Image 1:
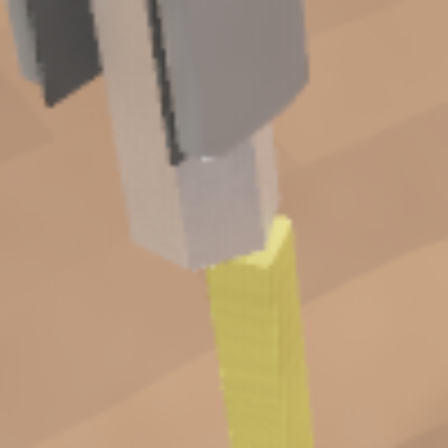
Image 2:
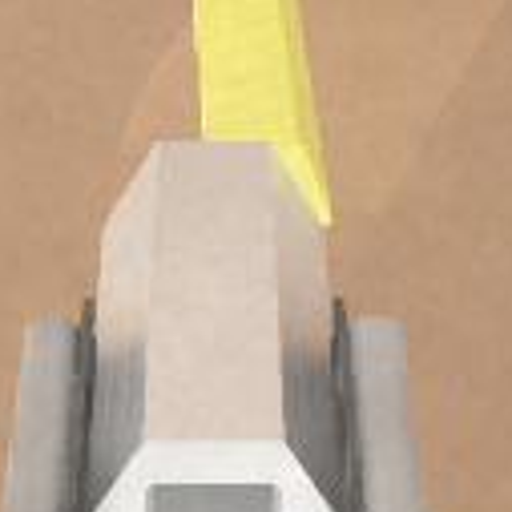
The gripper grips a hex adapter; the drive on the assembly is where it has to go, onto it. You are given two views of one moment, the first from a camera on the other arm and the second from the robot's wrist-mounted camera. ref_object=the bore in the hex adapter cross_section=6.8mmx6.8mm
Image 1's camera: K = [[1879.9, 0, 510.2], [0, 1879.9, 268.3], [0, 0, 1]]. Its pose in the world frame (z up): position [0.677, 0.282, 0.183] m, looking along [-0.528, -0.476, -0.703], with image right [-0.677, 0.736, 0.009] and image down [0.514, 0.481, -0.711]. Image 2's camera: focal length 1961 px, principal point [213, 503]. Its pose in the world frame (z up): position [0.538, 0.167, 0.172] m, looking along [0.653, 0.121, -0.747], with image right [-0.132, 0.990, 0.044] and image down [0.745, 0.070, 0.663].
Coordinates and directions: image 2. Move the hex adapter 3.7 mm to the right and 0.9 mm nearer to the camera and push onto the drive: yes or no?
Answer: No. Tilt the hex adapter's rear end 2° to the right and 3° further from the camera, pivoting on its leading end. Twist it 21° anticlockwise, as seen from its rear end. Then make that move, and guide it straight on.
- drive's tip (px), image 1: [247, 236]
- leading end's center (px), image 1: [207, 223]
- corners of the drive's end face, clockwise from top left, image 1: [226, 207], [292, 219], [269, 267], [200, 254]
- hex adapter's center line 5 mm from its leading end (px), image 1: [201, 179]
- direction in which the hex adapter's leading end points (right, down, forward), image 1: [0.00, 0.76, 0.66]
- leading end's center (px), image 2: [213, 223]
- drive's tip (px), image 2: [270, 200]
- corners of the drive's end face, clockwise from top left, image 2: [204, 176], [301, 142], [334, 223], [240, 255]
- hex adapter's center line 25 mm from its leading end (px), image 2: [213, 467]
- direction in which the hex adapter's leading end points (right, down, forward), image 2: [0.00, -0.63, 0.78]
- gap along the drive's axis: 0.6 mm
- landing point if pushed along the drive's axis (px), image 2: [213, 218]
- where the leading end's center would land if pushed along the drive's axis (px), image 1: [207, 228]
